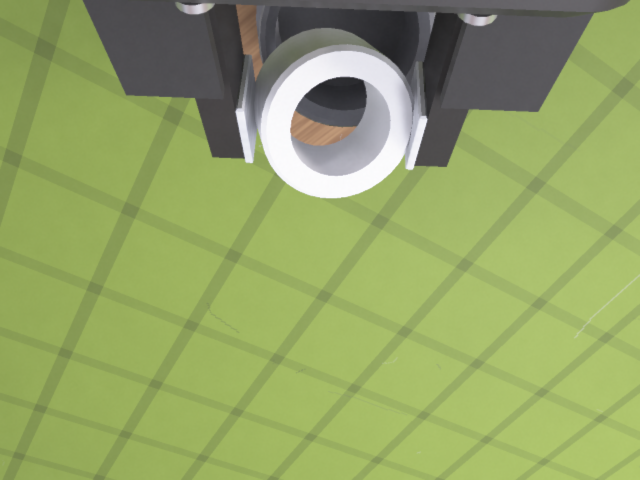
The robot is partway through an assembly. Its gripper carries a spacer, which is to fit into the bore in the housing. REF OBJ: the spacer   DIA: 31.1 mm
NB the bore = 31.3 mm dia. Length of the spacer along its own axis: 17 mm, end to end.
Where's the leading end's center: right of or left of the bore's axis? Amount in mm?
8.0 mm left
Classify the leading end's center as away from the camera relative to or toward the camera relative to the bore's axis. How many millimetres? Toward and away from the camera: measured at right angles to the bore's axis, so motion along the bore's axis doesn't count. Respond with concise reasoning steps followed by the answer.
Leading end at [323, 102], bore at [348, 42]
Gap along the axis ≈ 2.9 mm
Pushed straight in, it lands at [322, 98]
Its miss has a component of 49.0 px away from the camera
Scale that way ≈ 4.61 px/mm
Offset = 49.0 / 4.61 = 10.6 mm
Final answer: 10.6 mm away
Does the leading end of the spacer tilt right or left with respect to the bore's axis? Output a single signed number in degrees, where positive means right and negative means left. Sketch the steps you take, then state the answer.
Leading end at [323, 102]
10 mm back along its center line: [333, 117]
If it were straight, that would be at [324, 118]
The difference has a component of 8.4 px right
At about 4.88 px/mm, that's 8.4 / 4.88 = 1.7 mm
Its tail end leans asin(1.7 / 10) = 10° that way, so its leading end points left
Final answer: -10
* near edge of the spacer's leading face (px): [306, 30]
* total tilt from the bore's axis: 10°
